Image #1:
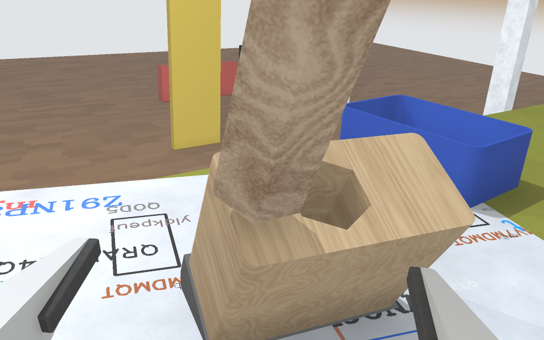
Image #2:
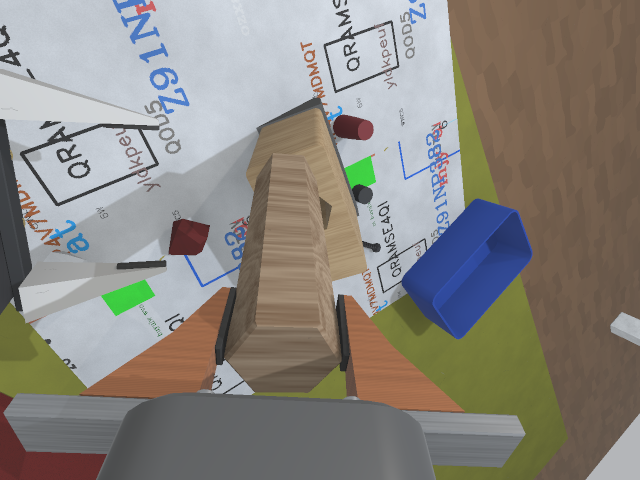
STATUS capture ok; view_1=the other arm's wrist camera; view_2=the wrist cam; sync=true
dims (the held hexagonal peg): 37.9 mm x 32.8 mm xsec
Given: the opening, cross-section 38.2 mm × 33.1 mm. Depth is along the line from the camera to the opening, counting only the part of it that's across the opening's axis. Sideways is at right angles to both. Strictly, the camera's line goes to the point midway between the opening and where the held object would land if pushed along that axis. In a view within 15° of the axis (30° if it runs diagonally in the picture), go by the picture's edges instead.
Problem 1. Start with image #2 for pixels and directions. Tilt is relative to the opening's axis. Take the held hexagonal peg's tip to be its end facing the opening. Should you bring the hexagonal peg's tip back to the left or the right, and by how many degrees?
The right, 2.6°
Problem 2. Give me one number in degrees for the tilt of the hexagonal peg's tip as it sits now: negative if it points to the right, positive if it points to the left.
+2.6°
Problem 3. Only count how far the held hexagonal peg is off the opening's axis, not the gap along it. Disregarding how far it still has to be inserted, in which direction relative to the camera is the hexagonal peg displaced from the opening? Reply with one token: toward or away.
toward
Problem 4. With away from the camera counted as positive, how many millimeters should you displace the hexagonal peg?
31.3 mm
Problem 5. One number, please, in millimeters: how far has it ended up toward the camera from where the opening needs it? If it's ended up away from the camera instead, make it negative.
+31.3 mm
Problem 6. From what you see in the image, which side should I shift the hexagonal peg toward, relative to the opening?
The right
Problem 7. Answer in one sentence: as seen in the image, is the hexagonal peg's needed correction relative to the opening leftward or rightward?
Its needed correction is rightward.
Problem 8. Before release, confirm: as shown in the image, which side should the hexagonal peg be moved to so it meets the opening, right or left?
Right
